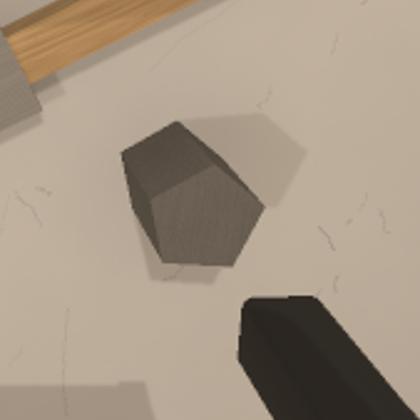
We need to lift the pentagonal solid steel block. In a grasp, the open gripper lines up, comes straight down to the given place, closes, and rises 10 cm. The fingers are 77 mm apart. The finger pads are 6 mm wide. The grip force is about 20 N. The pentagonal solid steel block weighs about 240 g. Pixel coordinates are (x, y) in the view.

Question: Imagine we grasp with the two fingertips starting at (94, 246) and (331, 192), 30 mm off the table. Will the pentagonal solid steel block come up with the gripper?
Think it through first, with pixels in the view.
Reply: Way in: clear.
The fingers overlap it by 6 mm from their tips.
Width at the pads: 33 mm
Once gripped, the pads press on it about 20° from head-on.
Weight: about 240 g
Center of mass: (186, 194), 4 mm horizontally from the middle of where it's gripped
The pads can hold that.
Answer: Yes.
